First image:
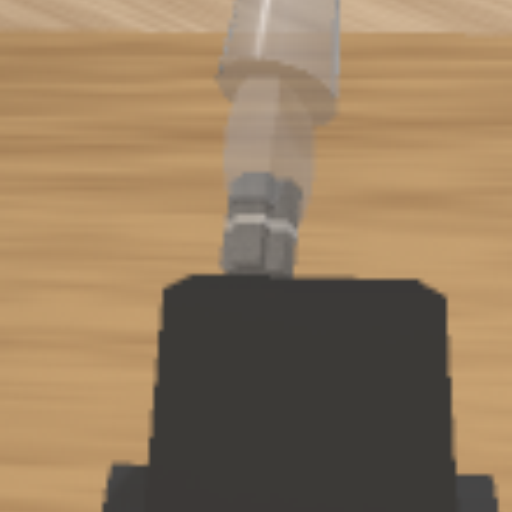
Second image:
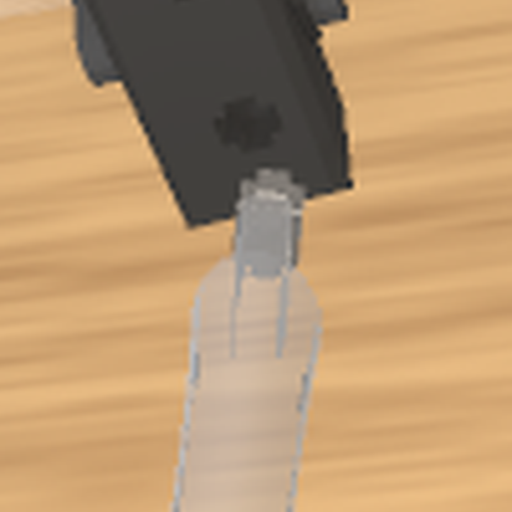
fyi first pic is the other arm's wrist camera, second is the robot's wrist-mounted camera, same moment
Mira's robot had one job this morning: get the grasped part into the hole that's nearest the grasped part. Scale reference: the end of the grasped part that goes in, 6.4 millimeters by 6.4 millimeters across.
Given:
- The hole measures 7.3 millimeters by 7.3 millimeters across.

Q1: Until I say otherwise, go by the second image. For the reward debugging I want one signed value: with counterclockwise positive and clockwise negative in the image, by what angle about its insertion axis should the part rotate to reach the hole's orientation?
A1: 20°
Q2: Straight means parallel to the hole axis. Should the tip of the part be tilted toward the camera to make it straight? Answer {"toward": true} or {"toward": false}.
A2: {"toward": true}
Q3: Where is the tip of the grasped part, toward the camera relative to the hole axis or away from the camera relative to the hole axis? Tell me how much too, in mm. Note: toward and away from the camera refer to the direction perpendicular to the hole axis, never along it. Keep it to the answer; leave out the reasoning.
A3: 1 mm toward
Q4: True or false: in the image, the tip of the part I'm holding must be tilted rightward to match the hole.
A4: False
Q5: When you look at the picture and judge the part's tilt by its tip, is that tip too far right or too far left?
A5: The tip is too far right.
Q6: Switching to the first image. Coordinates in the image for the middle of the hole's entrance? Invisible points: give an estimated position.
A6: [280, 410]
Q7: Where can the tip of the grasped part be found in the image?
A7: [256, 274]
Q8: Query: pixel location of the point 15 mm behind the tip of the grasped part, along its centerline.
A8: [274, 121]
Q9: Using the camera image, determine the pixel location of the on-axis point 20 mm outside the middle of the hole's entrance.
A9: [285, 191]
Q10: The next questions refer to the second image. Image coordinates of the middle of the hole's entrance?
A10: [248, 125]
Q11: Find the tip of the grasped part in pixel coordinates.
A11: [273, 194]
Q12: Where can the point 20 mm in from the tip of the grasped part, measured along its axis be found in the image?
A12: [254, 342]
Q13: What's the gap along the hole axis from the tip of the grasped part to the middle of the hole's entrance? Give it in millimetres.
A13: 12 mm
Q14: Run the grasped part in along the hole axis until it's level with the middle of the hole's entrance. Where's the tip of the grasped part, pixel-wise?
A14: [270, 118]
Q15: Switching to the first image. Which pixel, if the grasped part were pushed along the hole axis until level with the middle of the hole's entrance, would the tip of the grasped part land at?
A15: [250, 409]
